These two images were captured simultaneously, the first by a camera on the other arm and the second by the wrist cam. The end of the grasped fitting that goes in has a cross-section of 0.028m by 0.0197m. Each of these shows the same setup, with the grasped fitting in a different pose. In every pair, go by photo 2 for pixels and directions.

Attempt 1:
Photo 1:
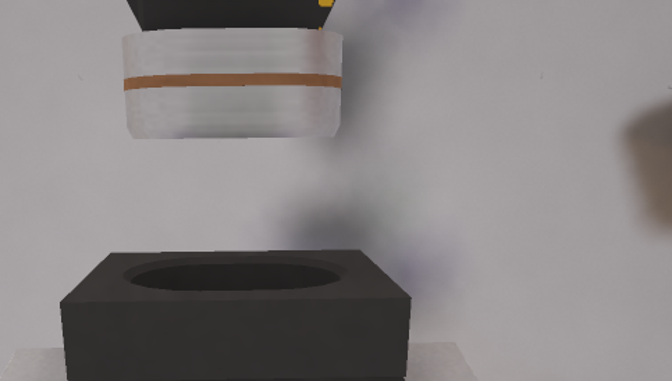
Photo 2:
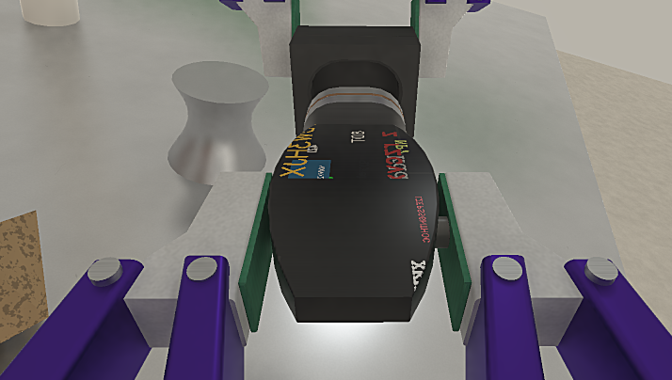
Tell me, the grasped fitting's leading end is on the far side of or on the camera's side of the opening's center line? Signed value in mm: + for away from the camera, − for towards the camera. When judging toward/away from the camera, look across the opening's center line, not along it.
0.0
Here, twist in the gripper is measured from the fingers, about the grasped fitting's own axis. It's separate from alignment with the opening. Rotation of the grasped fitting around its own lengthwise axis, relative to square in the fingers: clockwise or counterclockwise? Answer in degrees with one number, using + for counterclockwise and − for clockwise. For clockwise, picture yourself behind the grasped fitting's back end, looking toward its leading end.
0
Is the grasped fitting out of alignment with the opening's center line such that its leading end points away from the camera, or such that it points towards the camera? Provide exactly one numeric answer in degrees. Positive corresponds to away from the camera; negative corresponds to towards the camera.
0
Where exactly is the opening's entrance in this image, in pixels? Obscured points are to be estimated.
(355, 93)
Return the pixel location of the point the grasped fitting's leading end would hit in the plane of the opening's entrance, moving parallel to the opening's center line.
(355, 93)
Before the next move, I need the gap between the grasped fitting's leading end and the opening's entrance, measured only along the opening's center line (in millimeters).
18.0

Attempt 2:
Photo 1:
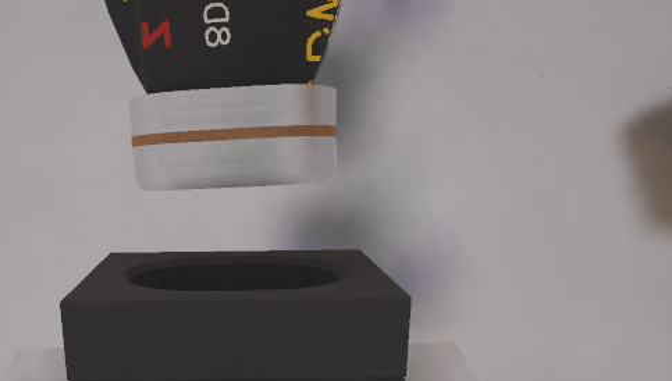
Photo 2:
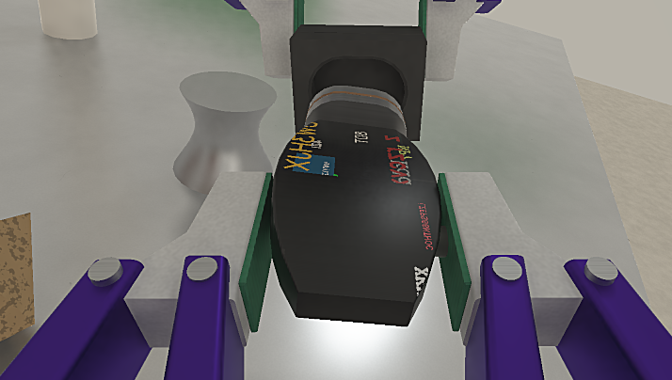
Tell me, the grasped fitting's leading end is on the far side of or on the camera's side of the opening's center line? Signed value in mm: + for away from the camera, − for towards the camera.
3.5
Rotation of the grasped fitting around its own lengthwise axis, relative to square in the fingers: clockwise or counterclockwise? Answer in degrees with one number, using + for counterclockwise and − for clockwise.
-8
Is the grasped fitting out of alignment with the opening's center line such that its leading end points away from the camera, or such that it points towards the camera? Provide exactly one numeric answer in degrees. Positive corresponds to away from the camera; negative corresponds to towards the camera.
-3
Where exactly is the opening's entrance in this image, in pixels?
(357, 92)
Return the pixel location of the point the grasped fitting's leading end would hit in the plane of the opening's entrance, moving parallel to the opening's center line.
(357, 103)
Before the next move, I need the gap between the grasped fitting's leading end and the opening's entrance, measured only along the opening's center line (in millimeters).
11.6
